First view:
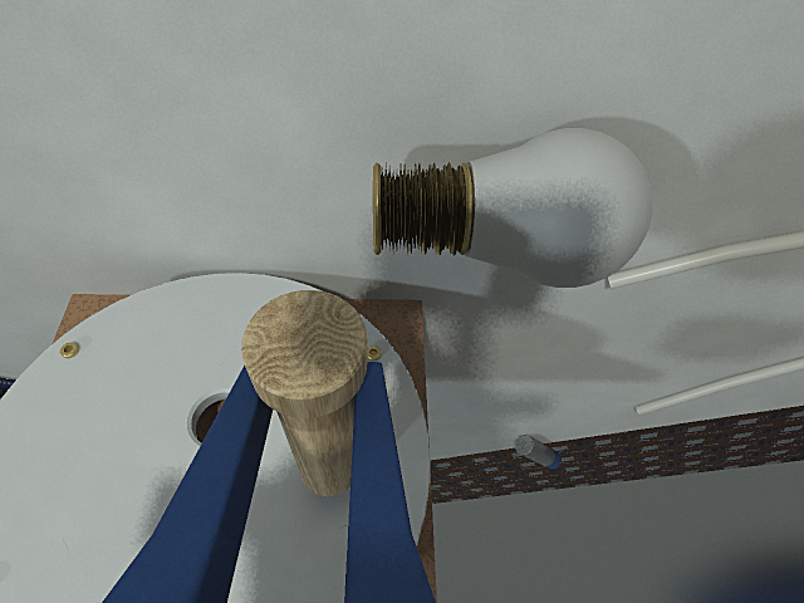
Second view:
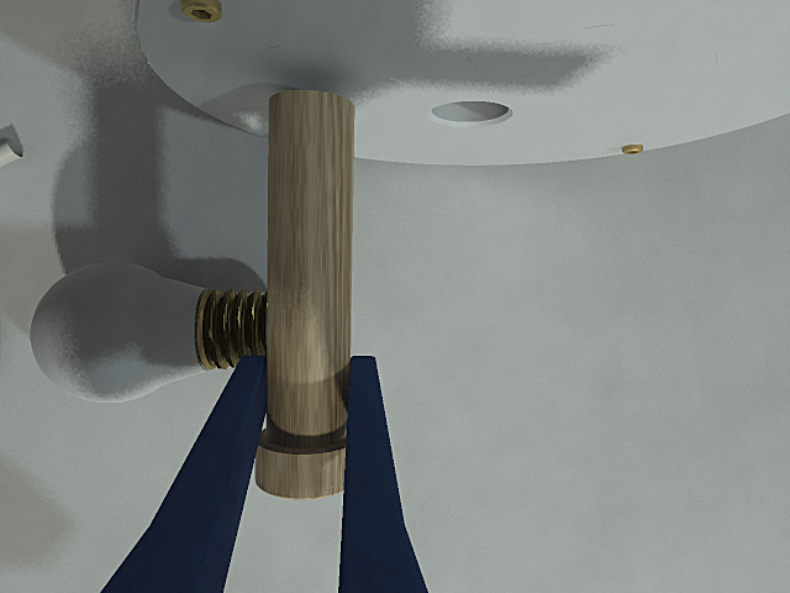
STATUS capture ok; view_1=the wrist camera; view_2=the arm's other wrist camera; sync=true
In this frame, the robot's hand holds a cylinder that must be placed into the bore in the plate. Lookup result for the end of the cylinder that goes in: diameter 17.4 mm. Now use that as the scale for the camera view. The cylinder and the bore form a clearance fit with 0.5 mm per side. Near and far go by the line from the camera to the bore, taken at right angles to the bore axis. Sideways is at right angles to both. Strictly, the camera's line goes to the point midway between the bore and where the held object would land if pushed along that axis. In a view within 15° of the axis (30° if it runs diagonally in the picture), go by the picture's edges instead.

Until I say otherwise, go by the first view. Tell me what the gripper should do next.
Shift the cylinder 23.5 mm left and 32.3 mm farther from the camera. Then guide it straight in.
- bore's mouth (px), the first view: [220, 417]
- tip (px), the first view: [329, 466]
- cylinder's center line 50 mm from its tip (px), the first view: [317, 402]
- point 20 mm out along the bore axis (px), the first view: [204, 392]
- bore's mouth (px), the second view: [469, 115]
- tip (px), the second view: [312, 105]
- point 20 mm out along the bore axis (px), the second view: [467, 198]
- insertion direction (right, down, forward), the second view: [0.02, -1.00, -0.05]
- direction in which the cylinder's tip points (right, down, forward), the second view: [0.02, -1.00, -0.05]
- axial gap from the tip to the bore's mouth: 4.4 mm
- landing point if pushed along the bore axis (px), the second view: [312, 83]
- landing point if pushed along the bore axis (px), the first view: [330, 470]
